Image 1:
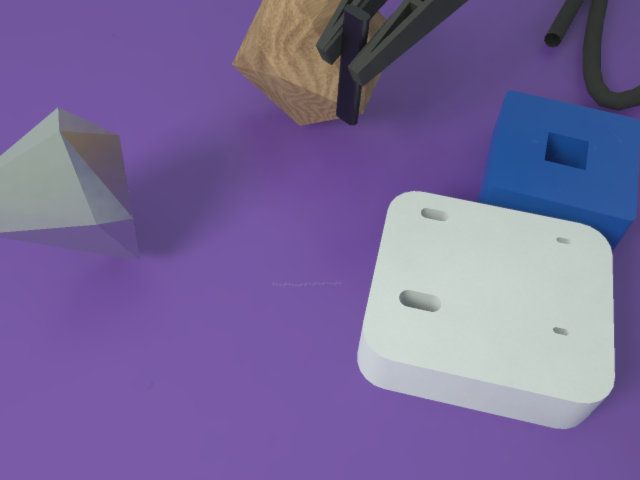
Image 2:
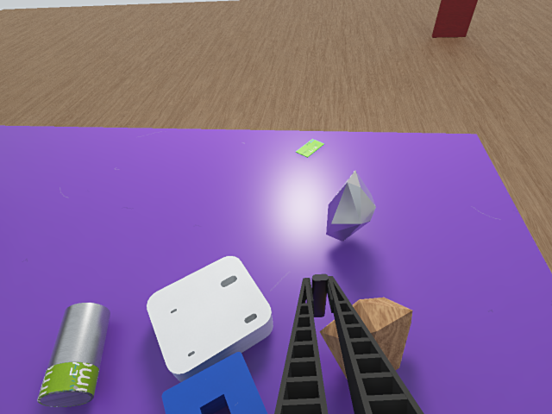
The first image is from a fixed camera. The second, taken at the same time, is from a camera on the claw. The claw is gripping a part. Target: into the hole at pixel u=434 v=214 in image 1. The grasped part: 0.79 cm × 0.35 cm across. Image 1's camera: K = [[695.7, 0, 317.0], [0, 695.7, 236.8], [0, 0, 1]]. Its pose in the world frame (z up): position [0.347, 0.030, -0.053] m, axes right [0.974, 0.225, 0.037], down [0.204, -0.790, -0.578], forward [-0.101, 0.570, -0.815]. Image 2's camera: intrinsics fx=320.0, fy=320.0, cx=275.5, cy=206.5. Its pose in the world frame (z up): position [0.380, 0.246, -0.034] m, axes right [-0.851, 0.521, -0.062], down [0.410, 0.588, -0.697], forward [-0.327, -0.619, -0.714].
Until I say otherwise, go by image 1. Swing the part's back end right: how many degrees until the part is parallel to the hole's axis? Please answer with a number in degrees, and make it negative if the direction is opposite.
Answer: 0
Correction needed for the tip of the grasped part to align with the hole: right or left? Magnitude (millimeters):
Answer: 31.1 mm right
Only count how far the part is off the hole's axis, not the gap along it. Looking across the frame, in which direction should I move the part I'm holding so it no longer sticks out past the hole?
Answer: To the right.
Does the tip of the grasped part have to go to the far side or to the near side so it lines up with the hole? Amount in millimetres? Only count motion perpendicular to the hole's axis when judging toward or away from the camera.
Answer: 24.1 mm to the near side
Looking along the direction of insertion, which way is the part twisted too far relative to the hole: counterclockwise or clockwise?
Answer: clockwise
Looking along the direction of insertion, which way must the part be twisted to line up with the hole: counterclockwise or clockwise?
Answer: counterclockwise
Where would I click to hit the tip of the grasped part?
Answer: (346, 117)
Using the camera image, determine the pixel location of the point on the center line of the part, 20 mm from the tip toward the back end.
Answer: (351, 67)
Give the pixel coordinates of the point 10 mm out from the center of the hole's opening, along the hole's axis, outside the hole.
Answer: (440, 193)
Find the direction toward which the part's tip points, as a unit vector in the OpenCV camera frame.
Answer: [-0.04, 0.58, 0.82]
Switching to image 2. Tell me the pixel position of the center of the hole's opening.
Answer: (250, 318)
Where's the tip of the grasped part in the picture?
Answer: (317, 314)
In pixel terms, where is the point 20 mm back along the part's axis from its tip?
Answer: (319, 296)
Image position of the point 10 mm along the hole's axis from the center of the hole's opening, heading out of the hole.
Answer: (248, 310)
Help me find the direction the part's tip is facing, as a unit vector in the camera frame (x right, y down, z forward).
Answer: [0.06, 0.70, 0.71]
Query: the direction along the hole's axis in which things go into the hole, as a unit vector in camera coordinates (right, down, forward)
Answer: [0.06, 0.70, 0.71]
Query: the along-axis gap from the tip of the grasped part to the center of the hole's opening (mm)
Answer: 9.1
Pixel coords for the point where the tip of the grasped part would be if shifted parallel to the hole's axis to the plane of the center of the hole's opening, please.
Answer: (317, 321)
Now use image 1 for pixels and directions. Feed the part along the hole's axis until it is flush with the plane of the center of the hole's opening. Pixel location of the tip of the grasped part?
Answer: (344, 138)
